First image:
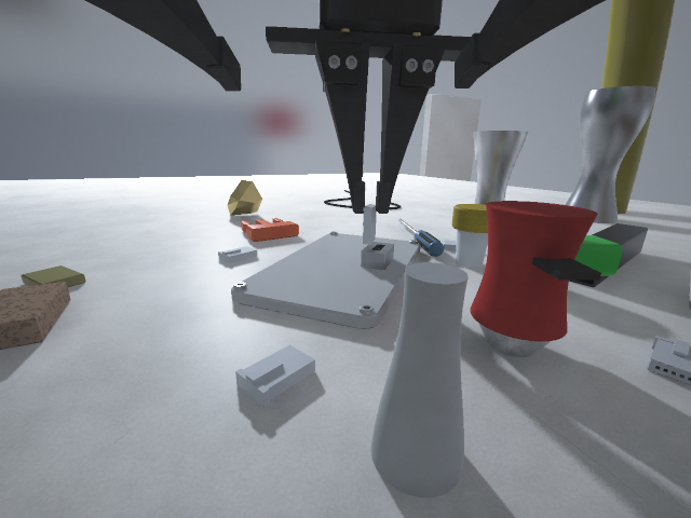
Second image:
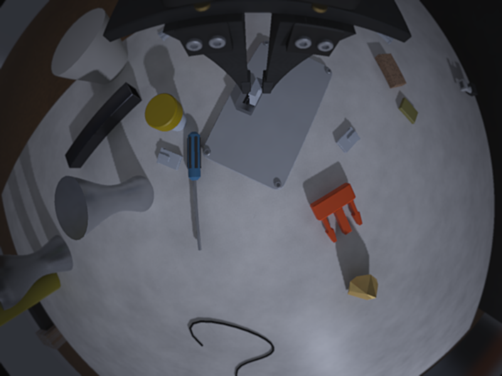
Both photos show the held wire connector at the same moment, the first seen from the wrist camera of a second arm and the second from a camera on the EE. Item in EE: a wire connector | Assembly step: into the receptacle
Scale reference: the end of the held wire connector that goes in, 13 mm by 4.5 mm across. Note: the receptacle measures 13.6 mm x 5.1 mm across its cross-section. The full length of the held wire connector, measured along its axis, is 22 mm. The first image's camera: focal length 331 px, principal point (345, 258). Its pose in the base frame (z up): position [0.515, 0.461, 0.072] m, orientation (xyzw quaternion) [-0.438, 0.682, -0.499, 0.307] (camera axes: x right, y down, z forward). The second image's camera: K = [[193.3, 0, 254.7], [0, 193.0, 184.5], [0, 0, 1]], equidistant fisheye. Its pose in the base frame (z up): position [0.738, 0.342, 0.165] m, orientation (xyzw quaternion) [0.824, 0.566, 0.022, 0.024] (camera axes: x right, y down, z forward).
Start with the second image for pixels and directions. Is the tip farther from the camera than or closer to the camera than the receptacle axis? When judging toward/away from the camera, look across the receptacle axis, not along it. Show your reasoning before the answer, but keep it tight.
The second image: tip at (255, 98), receptacle at (248, 96)
The first image: tip at (369, 241), receptacle at (378, 247)
Let g be the gap along the axis, d the offset away from the second image's camera, and s the offset to the right in the second image
s ≈ 5.5 mm
In the second image it looks -1.2 mm out along the axis: 0.38 g + 0.92 d - 0.04 s = -1.2
In the first image it looks 3.1 mm out along the axis: 0.96 g - 0.27 d - 0.06 s = 3.1
Solving: g = 2.9 mm, d = -2.3 mm
Final answer: closer
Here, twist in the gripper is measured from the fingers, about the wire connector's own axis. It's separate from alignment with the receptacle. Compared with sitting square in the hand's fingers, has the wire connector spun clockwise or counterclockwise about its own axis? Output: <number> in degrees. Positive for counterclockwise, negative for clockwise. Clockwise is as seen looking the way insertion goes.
-24
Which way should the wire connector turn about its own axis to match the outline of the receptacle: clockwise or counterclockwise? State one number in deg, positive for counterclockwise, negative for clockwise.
-2
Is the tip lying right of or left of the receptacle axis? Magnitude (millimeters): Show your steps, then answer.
Tip at (255, 98), receptacle at (248, 96)
Gap along the axis ≈ 2.9 mm
Pushed straight in, it lands at (255, 99)
Its miss has a component of 6.8 px right
Scale that way ≈ 1.25 px/mm
Offset = 6.8 / 1.25 = 5.4 mm
Final answer: 5.4 mm right
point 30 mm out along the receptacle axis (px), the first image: (381, 197)
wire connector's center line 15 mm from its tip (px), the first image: (370, 217)
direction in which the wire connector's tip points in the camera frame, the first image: [-0.02, 0.95, 0.31]
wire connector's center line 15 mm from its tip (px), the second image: (255, 90)
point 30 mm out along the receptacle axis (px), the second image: (247, 80)
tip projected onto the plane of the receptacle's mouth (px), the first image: (368, 246)
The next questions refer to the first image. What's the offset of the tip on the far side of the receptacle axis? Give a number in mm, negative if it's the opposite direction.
+1.2
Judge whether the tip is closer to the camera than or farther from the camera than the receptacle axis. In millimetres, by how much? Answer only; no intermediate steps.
1.2 mm farther
